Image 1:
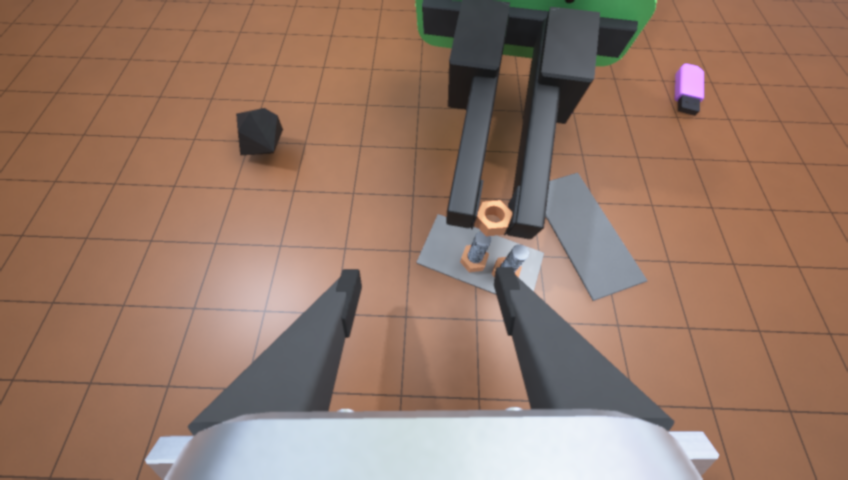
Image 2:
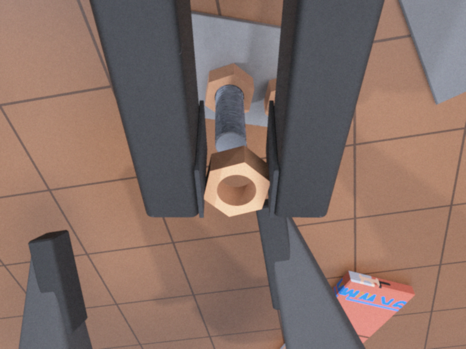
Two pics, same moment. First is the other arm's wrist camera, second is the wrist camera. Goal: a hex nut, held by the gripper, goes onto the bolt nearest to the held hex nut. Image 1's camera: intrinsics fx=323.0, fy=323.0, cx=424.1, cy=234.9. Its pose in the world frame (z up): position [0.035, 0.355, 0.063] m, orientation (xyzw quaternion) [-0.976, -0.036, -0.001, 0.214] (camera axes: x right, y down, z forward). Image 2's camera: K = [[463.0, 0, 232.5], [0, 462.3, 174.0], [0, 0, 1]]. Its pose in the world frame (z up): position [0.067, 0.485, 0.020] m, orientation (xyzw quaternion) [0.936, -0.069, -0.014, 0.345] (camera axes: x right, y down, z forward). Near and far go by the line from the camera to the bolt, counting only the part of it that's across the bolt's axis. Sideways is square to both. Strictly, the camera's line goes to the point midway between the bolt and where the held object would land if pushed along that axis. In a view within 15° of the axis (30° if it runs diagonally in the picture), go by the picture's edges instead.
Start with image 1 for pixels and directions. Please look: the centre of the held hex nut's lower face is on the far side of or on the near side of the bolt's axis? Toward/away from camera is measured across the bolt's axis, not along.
far side

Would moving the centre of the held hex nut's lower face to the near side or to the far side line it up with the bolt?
near side

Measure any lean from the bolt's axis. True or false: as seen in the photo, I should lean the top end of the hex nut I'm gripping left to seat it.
False

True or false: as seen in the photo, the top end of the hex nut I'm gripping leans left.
True
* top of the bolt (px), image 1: (483, 238)
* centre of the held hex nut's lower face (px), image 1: (491, 222)
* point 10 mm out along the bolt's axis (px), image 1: (487, 228)
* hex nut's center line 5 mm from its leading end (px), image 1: (493, 216)
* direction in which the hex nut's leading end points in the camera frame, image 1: [-0.01, 0.49, 0.87]
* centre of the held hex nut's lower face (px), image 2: (236, 172)
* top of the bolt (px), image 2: (230, 145)
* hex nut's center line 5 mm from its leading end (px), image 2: (236, 185)
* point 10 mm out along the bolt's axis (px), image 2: (231, 171)
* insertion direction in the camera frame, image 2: [-0.02, -0.65, 0.76]
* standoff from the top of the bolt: 12.2 mm
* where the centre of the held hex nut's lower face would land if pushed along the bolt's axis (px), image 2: (235, 139)
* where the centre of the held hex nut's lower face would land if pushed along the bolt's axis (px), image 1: (486, 235)
